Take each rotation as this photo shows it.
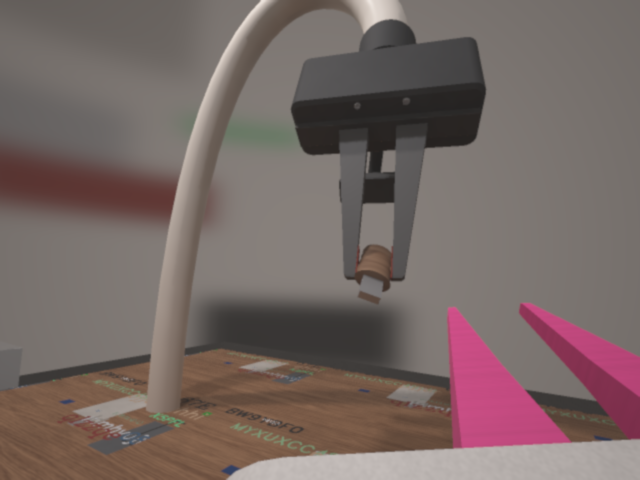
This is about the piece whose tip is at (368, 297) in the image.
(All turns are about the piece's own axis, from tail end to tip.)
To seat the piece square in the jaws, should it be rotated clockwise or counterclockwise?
Counterclockwise
